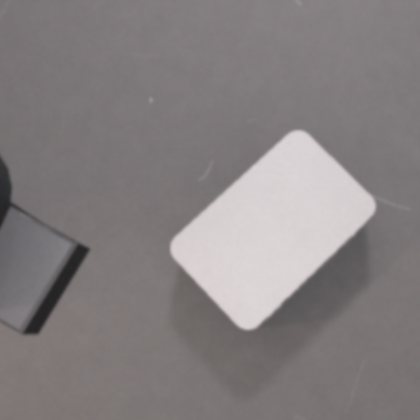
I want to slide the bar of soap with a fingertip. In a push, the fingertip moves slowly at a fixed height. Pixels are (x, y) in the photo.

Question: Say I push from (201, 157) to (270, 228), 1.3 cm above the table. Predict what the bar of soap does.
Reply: It slides along with almost no turn.
